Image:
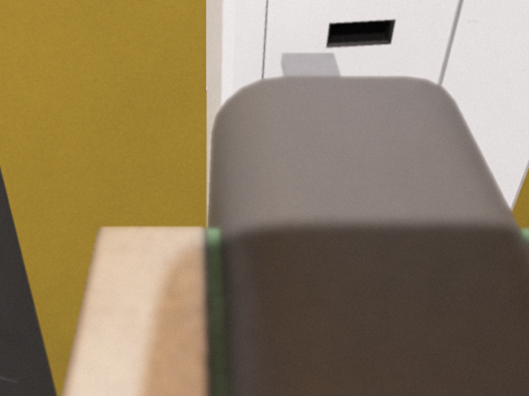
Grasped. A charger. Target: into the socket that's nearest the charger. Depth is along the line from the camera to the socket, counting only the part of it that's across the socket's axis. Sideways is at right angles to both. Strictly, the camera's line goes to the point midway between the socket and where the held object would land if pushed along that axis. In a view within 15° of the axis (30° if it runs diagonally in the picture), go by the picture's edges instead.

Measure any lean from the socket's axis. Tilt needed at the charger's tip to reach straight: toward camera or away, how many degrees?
Toward, 4°

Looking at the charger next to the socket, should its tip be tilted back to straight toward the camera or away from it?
Its tip should be tilted back toward the camera.

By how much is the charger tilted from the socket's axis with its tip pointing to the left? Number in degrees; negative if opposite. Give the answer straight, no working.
-2

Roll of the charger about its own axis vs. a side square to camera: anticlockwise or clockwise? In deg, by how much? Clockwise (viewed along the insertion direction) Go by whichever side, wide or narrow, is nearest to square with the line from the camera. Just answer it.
17° clockwise
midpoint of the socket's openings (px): (353, 76)
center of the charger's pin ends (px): (300, 101)
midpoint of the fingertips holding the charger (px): (345, 308)
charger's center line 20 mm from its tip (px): (323, 201)
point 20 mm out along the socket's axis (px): (392, 175)
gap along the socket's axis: 4.2 mm
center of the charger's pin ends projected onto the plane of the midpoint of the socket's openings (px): (295, 82)
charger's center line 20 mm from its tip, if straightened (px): (332, 207)
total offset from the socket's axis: 7.7 mm
